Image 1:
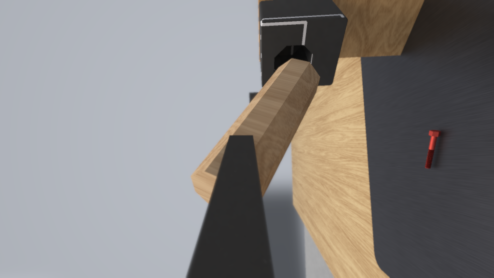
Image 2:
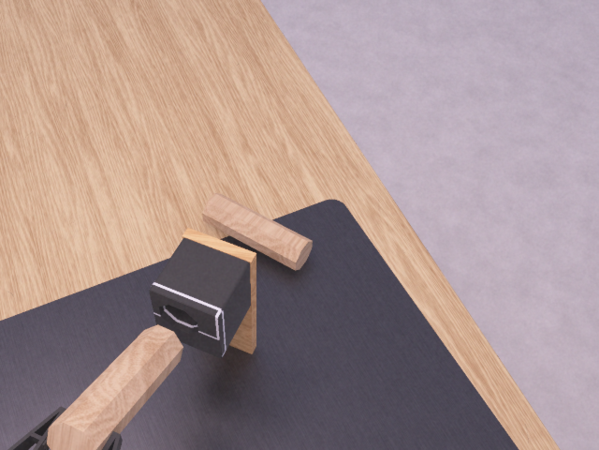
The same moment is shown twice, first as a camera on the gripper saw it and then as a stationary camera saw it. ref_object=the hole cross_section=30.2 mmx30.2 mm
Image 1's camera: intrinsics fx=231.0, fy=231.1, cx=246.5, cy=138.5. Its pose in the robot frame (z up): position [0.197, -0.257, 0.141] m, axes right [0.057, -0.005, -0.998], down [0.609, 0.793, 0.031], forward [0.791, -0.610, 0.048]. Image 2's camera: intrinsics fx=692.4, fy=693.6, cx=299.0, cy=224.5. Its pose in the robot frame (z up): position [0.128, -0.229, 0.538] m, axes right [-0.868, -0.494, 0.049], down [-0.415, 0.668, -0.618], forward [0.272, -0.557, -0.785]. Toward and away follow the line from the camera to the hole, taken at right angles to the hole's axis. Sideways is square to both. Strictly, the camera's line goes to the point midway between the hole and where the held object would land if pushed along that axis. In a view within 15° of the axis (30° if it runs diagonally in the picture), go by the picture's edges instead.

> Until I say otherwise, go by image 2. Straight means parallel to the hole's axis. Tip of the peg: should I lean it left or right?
Left.
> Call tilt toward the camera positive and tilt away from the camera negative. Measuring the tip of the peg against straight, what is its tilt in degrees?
-25°
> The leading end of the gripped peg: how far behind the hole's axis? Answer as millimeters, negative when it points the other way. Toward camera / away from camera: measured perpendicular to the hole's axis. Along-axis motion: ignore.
0.1
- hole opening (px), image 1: [293, 64]
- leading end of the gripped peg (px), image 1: [297, 79]
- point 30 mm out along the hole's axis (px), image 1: [298, 85]
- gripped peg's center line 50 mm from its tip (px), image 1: [270, 121]
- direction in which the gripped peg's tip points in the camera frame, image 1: [0.45, -0.64, 0.62]
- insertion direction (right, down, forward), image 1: [0.01, -0.71, 0.70]
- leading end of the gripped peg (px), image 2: [162, 345]
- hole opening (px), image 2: [178, 319]
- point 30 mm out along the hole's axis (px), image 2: [156, 354]
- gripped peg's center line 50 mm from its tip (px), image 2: [123, 388]
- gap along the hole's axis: 22.5 mm
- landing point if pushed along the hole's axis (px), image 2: [178, 319]
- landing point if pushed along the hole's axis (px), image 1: [293, 64]
